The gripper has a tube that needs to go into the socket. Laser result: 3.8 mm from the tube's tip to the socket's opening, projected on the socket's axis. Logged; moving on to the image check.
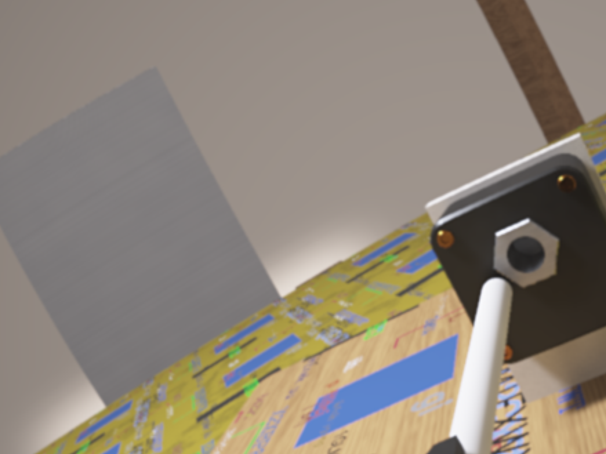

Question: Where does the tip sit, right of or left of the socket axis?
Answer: Left

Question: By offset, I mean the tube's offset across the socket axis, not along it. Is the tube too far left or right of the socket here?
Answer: left

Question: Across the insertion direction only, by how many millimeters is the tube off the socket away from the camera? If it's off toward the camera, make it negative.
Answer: +12 mm

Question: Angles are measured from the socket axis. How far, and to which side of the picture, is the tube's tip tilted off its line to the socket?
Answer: 2° to the left

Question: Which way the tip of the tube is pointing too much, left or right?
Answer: It points too much to the left.

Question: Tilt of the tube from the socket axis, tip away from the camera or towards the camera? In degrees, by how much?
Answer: Towards, 3°

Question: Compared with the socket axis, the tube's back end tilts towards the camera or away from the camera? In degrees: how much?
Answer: Away, 3°

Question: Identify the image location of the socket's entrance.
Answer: (525, 254)

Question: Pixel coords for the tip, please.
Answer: (497, 292)

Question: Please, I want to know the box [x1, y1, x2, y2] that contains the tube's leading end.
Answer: [482, 278, 512, 306]

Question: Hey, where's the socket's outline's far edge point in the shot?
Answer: (521, 272)

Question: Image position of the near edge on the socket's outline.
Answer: (530, 236)

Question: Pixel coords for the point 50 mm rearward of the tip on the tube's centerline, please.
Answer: (482, 378)

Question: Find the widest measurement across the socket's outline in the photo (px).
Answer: 39 px

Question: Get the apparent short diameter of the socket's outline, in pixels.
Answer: 37 px

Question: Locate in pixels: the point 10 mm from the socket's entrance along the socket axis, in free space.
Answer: (523, 265)

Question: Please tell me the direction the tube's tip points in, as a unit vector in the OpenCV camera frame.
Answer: [0.10, -0.42, 0.90]

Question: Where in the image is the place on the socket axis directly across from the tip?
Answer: (525, 258)

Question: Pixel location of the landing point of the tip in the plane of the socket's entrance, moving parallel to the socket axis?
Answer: (498, 288)

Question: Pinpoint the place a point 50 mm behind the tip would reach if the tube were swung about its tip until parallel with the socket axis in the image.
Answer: (475, 367)
